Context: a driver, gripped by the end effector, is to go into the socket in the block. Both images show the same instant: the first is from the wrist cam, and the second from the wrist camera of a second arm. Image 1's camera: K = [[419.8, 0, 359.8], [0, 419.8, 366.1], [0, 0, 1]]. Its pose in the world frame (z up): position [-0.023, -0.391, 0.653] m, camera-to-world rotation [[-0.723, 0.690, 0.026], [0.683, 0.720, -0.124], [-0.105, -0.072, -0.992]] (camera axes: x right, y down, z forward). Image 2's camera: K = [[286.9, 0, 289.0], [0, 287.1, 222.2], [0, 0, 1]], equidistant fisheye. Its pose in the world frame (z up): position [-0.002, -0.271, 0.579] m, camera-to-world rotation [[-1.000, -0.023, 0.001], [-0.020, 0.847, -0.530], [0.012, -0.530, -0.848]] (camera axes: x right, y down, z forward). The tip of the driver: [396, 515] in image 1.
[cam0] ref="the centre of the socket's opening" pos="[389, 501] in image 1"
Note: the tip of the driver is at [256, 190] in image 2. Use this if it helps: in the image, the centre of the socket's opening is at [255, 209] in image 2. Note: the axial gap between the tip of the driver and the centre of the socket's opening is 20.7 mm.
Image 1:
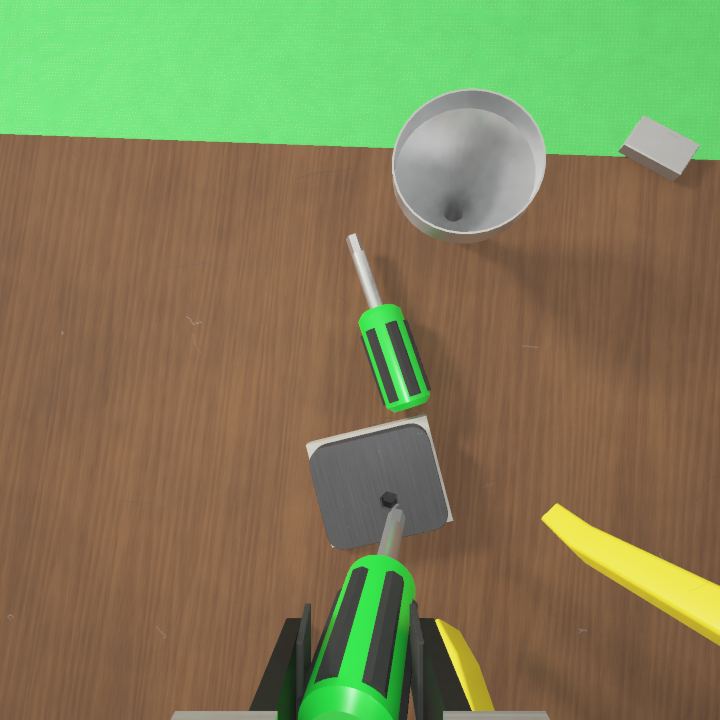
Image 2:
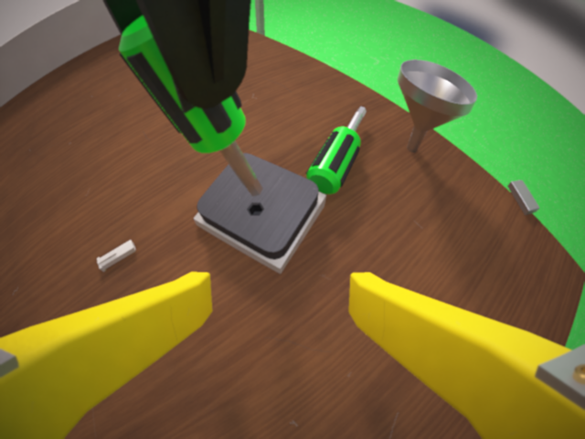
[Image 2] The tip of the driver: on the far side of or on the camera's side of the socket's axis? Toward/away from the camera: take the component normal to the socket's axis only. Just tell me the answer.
camera's side

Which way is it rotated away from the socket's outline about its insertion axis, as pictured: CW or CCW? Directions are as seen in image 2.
CCW

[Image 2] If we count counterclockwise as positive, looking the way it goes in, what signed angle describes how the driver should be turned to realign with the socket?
-6°

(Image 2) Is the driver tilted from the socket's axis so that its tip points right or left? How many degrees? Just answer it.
right, 12°

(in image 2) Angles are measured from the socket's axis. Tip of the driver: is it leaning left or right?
Right.

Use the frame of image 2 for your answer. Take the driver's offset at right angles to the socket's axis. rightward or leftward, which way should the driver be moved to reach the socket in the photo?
leftward
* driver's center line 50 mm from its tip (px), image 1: [377, 598]
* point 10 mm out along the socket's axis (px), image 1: [389, 508]
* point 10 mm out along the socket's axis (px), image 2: [252, 199]
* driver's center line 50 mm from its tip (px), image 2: [210, 119]
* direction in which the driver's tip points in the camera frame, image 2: [0.24, 0.42, 0.87]
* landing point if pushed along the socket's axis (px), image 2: [261, 211]
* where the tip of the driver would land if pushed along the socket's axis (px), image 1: [396, 499]

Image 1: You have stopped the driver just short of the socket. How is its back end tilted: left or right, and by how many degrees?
Left, 7°

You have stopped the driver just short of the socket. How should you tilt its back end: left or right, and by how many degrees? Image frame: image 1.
Right, 7°
